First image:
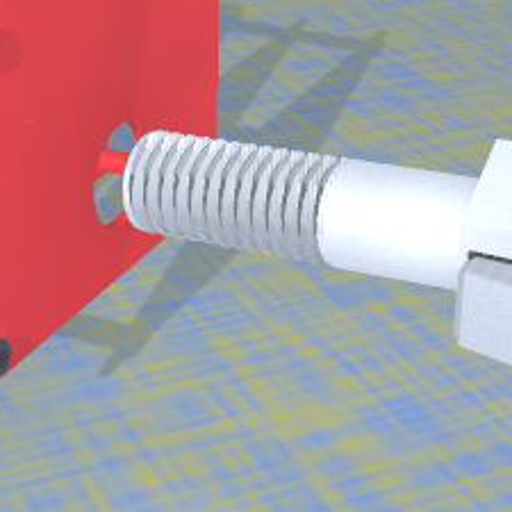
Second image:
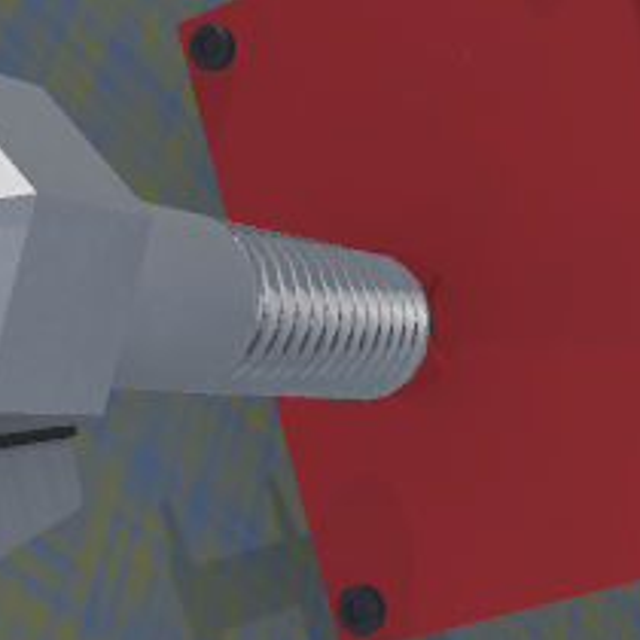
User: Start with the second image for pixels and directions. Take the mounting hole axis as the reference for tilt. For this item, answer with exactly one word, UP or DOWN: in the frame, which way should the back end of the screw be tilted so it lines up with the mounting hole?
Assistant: DOWN

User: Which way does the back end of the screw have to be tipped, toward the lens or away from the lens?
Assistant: Away from the lens

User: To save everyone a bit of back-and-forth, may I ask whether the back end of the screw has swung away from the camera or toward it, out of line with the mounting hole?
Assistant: Toward
